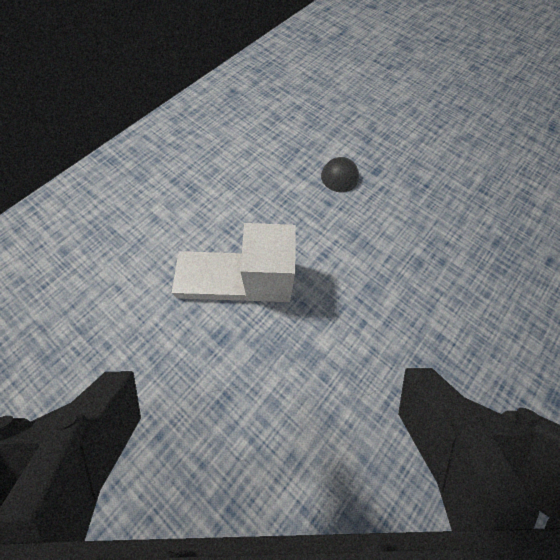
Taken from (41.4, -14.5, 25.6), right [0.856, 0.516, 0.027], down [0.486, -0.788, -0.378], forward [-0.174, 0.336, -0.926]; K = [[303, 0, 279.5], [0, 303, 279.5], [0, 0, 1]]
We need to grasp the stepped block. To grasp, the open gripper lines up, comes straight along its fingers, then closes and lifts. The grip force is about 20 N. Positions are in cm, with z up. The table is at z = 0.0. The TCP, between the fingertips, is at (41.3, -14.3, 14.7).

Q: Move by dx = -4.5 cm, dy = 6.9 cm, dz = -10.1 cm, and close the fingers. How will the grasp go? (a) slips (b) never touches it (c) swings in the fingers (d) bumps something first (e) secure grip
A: e

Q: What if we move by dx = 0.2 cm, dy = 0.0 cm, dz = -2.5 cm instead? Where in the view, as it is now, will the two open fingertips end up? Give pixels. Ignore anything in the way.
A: (166, 400) and (382, 397)

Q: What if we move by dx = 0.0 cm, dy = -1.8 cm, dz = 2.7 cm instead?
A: (35, 468) and (419, 460)
